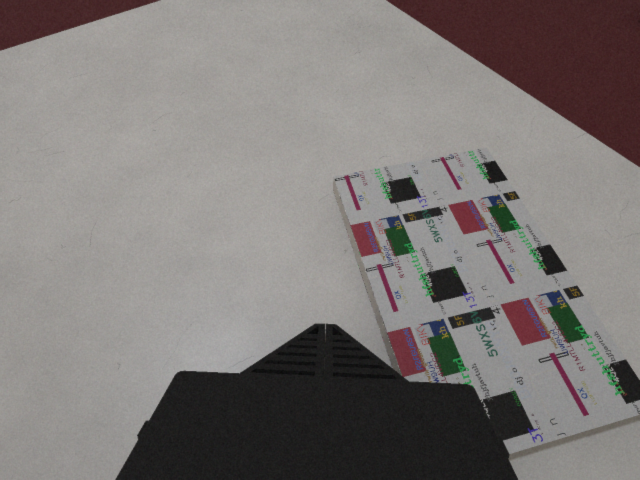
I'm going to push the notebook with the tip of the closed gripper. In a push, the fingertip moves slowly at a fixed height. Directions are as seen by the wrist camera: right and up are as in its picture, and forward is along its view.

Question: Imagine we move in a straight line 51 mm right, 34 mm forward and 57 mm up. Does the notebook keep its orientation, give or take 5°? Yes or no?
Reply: No

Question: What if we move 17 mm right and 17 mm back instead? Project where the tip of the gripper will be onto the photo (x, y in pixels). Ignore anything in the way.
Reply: (371, 342)

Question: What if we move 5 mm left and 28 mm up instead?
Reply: (314, 266)

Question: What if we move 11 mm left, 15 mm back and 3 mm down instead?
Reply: (298, 347)
